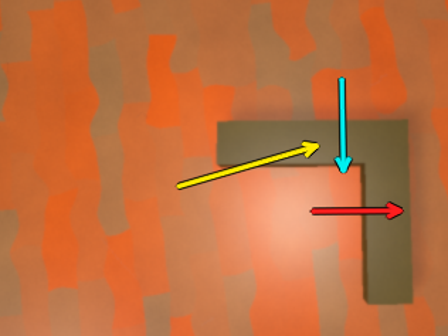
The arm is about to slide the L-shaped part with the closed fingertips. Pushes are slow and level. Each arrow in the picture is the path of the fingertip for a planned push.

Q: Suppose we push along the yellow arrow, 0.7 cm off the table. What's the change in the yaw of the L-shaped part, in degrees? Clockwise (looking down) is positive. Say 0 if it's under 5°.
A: 22
